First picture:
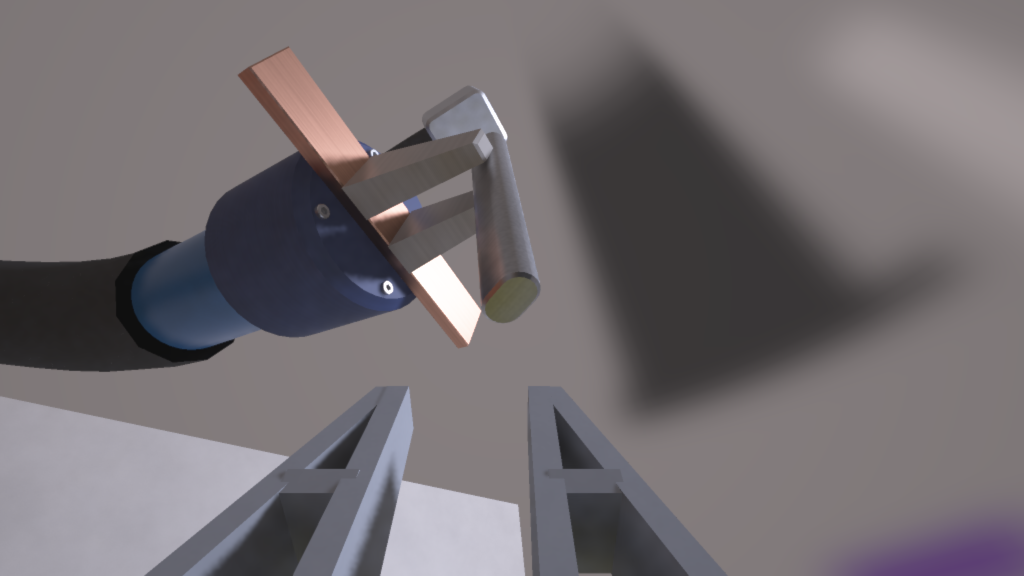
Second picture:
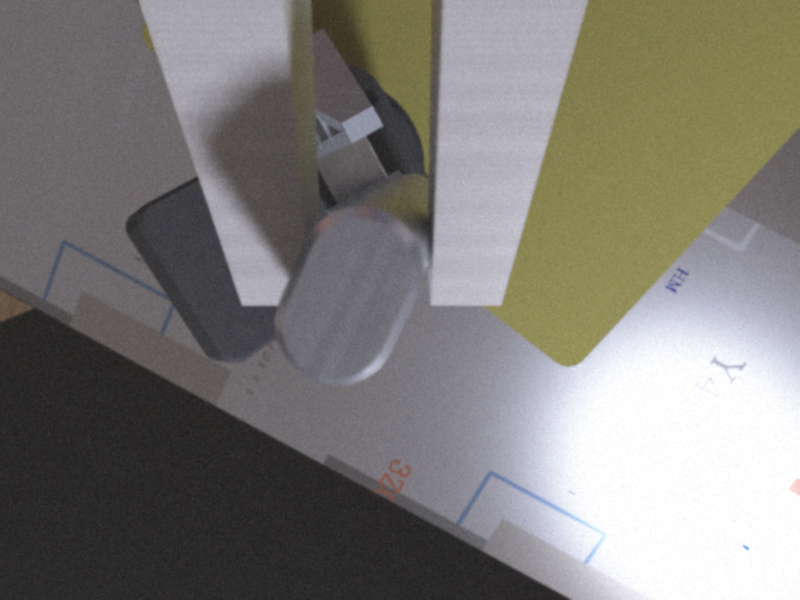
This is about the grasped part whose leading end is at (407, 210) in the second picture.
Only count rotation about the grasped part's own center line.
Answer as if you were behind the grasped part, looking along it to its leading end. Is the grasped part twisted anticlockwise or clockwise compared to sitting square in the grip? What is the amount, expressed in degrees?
Clockwise, 25 degrees
